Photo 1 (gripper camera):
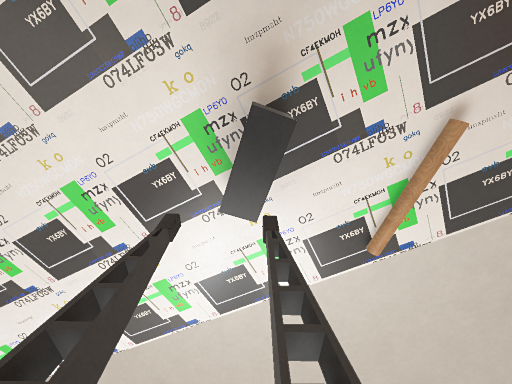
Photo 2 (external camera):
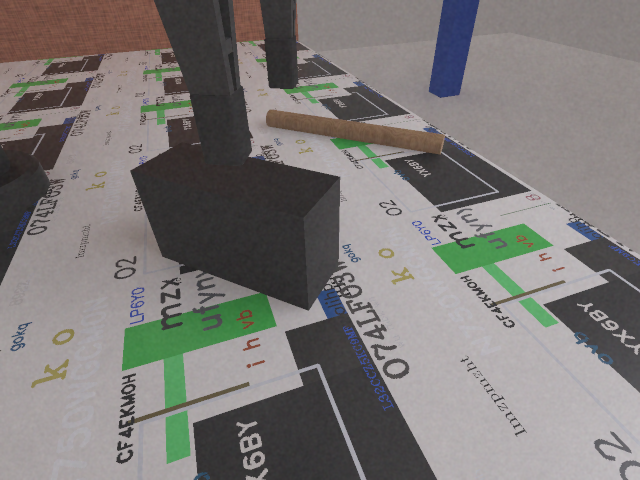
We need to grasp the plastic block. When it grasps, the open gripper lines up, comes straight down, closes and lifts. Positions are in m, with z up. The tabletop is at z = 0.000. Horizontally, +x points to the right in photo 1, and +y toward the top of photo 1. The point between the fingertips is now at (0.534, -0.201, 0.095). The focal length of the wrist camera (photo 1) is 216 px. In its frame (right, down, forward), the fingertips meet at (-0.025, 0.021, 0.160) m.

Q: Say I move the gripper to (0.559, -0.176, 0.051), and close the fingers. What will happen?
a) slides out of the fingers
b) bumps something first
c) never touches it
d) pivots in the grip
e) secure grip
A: e

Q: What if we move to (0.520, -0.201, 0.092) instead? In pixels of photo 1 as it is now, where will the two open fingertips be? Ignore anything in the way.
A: (163, 217) and (244, 219)

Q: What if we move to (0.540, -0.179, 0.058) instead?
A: (198, 173) and (269, 175)
